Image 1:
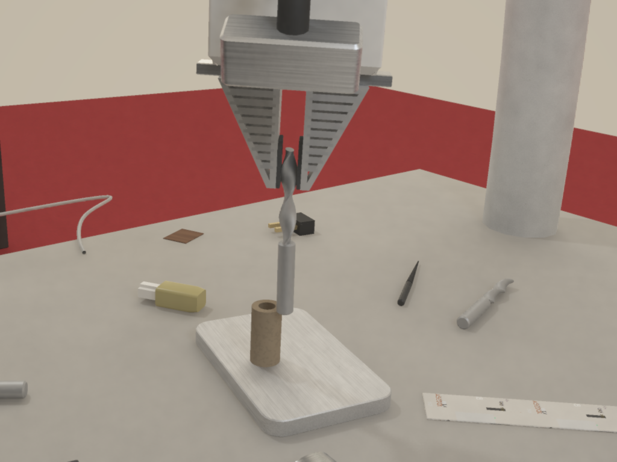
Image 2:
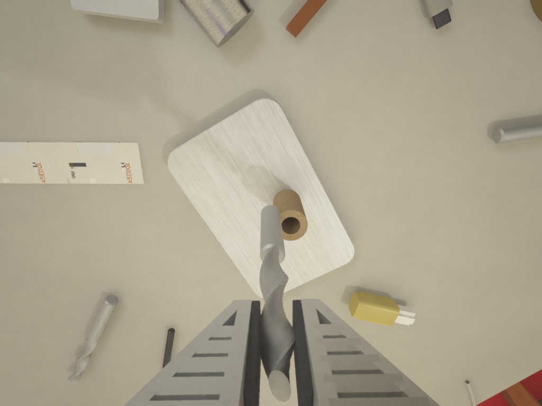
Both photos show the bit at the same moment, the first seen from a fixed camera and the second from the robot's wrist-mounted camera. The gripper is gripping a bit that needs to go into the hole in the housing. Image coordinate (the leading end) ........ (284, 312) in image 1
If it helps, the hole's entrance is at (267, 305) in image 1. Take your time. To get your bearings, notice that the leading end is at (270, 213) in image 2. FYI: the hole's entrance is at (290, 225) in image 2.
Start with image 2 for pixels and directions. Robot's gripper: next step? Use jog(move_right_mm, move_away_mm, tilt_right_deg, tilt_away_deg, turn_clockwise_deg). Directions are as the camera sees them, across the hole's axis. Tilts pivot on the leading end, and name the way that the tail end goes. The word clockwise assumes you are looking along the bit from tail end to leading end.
jog(10.0, 8.4, -1, 0, 0)
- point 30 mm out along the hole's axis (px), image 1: (268, 257)
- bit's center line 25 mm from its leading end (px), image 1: (285, 271)
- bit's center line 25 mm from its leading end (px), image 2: (271, 234)
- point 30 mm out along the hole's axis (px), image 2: (295, 255)
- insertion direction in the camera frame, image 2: [-0.01, -0.35, 0.94]
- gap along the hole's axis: 0.2 mm
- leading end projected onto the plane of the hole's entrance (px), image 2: (270, 212)
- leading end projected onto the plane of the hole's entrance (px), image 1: (284, 312)
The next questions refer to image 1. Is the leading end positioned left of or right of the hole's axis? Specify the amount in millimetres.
10.3 mm right
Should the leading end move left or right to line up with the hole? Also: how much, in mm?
10.3 mm left
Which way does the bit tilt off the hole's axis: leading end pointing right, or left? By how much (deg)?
1 deg right
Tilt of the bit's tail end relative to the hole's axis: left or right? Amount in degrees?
1 deg left
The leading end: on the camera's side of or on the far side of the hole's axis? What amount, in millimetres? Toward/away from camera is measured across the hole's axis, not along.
8.0 mm to the camera's side
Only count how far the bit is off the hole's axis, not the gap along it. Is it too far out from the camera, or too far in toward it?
Too far in toward the camera, 8.0 mm.
